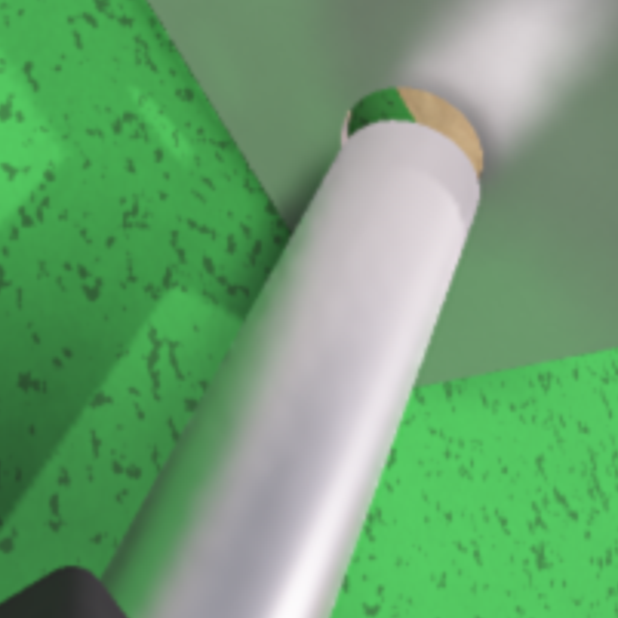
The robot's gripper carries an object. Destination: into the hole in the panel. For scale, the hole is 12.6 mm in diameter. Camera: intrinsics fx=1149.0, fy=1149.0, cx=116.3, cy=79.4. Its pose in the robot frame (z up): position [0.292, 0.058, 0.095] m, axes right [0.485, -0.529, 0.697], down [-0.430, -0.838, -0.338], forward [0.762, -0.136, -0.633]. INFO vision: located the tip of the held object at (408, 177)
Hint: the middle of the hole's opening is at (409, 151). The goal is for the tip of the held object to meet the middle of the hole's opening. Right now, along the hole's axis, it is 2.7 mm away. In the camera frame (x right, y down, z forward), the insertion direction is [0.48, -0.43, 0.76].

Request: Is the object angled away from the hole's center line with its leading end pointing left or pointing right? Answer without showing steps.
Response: Left

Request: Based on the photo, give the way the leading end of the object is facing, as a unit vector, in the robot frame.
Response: [1.00, 0.06, -0.02]

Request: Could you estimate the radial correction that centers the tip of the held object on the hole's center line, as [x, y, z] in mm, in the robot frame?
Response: [0.0, 1.2, 0.0]

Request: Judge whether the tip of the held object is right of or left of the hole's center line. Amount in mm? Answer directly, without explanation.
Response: Right, 1.0 mm

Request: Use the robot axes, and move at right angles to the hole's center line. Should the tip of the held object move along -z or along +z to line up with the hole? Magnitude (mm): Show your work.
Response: Move right ≈ -1.0 mm, along [0.00, -0.82, 0.57]
Move farther from the camera ≈ -0.6 mm, along [0.00, -0.57, -0.82]
z: -1.0 × 0.57 + -0.6 × -0.82 = -0.1 mm
=> -z, 0.1 mm

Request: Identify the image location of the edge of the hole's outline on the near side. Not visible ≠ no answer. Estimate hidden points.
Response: (441, 98)

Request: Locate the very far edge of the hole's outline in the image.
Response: (380, 200)

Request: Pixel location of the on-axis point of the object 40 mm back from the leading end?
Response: (243, 537)

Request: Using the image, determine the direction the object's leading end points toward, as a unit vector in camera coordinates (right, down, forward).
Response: [0.44, -0.47, 0.77]

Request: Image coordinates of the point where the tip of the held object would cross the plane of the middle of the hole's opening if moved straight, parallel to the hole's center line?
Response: (417, 162)

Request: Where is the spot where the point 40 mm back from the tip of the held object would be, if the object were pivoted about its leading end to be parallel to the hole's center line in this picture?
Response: (212, 509)
